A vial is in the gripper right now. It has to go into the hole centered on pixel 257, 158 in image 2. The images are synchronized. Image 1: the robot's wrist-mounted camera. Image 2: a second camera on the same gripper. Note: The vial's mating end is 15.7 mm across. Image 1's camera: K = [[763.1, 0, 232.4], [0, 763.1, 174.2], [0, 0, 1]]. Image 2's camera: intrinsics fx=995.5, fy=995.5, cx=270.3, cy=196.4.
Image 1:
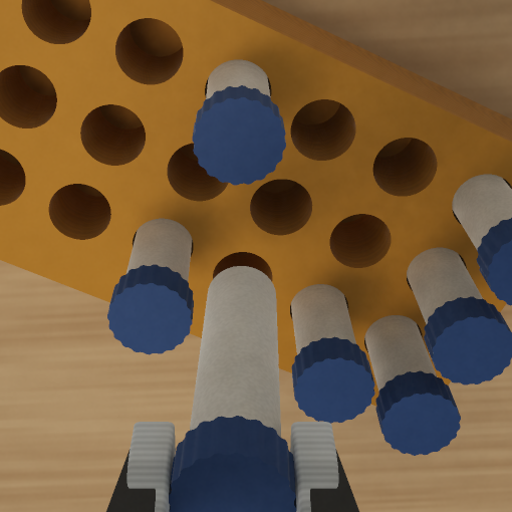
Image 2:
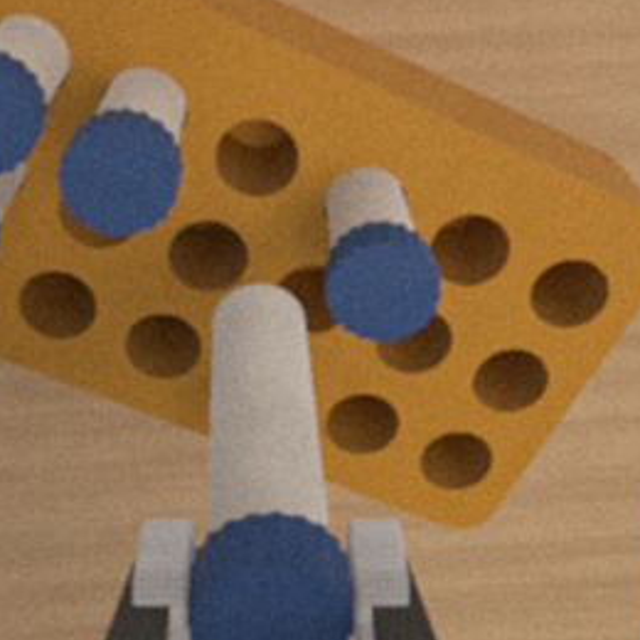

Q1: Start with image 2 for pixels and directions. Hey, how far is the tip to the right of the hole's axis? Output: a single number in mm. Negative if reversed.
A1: 1.1
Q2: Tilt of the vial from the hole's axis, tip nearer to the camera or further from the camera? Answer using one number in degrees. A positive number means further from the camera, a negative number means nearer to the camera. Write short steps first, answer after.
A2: If it were straight, the vial would be seen about 31° from end-on
It's seen about 34° from end-on
Its rear end leans 34 - 31 = 3° further from the camera, so its tip points nearer to the camera
Final answer: -3
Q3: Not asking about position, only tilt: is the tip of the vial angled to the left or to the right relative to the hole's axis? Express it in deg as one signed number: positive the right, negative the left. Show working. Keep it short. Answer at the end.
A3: Tip at (258, 319)
50 mm back along its center line: (268, 537)
If it were straight, that would be at (254, 524)
The difference has a component of 14.2 px to the right
At about 7.82 px/mm, that's 14.2 / 7.82 = 1.8 mm
Its rear end leans asin(1.8 / 50) = 2° that way, so its tip points to the left
Final answer: -2
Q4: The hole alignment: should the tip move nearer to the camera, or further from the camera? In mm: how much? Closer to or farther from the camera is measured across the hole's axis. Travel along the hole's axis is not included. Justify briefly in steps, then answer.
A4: Image 2: tip at (258, 319), hole at (257, 158)
Image 1: tip at (241, 294), hole at (242, 278)
Let g be the gap along the axis, d the offset away from image 2's camera, and s the offset to the right in image 2
s ≈ 1.1 mm
In image 2 it looks 27.9 mm out along the axis: 0.37 g + 0.93 d - 0.01 s = 27.9
In image 1 it looks 3.7 mm out along the axis: 0.51 g - 0.86 d - 0.05 s = 3.7
Solving: g = 34.7 mm, d = 16.2 mm
Final answer: 16.2 mm nearer
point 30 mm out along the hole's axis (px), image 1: (243, 342)
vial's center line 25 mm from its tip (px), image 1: (238, 357)
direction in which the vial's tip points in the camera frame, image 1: [0.03, -0.35, 0.94]
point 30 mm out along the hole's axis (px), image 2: (254, 224)
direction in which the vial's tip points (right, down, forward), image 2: [-0.03, -0.45, 0.89]
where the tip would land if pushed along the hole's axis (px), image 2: (260, 232)
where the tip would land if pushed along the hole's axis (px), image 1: (240, 226)
